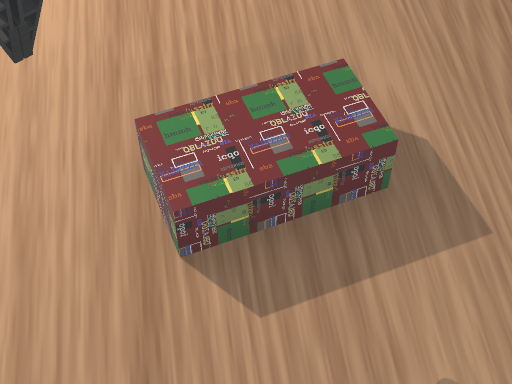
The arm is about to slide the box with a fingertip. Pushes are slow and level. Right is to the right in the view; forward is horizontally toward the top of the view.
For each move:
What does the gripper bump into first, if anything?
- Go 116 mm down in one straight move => Nothing
